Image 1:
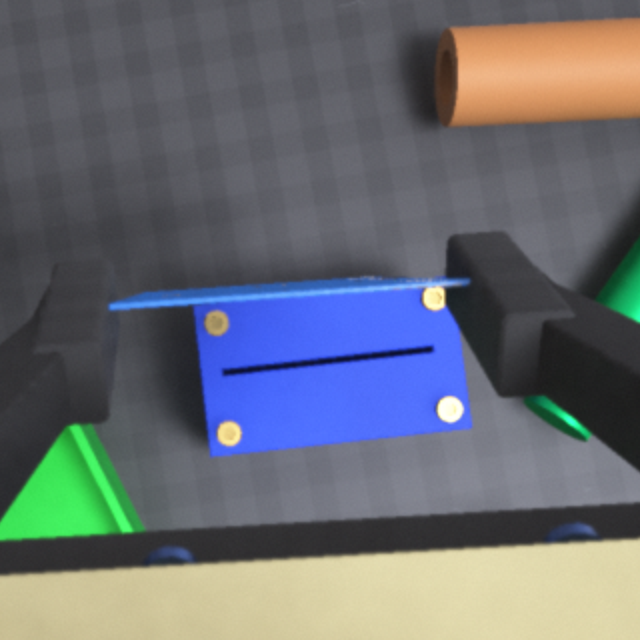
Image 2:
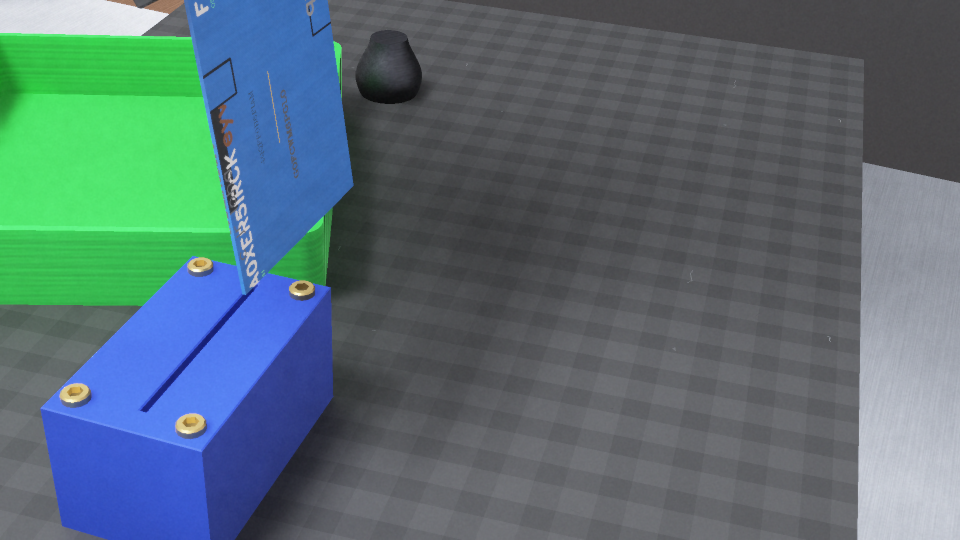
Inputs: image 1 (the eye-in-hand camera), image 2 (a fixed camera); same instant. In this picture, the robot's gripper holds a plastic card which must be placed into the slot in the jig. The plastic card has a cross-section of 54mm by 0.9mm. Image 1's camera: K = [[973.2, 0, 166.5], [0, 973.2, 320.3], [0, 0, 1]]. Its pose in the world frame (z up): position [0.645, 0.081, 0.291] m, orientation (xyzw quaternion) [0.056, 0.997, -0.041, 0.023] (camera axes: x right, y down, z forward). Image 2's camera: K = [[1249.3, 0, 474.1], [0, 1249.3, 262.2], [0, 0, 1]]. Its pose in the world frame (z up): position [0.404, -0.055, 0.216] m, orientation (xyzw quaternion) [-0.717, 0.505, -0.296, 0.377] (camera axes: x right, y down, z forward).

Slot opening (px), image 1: (327, 360)
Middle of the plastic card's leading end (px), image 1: (258, 286)
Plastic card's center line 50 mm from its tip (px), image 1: (272, 290)
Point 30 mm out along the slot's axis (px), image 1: (342, 355)
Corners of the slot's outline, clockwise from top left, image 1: (224, 369), (430, 345), (431, 352), (225, 375)
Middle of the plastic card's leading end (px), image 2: (302, 236)
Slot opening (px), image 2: (203, 342)
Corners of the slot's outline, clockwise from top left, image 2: (251, 283), (257, 285), (148, 409), (141, 407)
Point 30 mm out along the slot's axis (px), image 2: (193, 235)
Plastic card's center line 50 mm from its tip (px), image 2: (268, 34)
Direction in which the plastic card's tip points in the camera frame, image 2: [0.08, 0.86, 0.50]
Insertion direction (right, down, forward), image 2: [-0.04, 0.84, 0.54]
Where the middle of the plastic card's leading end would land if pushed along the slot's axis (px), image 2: (305, 321)
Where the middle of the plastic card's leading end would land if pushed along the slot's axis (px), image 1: (254, 297)
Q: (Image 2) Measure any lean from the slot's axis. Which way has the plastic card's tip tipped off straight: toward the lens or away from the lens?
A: Toward the lens, by 4°.
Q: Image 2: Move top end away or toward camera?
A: toward
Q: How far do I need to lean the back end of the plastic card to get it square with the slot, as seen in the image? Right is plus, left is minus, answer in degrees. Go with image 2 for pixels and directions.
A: 6°
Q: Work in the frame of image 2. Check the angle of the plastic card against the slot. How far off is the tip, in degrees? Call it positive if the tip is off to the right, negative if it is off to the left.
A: +6°
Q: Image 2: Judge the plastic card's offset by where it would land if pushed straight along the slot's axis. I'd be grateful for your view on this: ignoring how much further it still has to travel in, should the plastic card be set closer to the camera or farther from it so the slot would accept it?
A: closer
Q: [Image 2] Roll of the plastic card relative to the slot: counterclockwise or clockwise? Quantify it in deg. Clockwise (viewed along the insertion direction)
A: Clockwise, 3°
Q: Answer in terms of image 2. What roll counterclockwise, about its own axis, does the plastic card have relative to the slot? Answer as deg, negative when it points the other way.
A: -3
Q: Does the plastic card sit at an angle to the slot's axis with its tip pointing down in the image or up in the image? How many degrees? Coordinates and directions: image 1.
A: Up, 7°
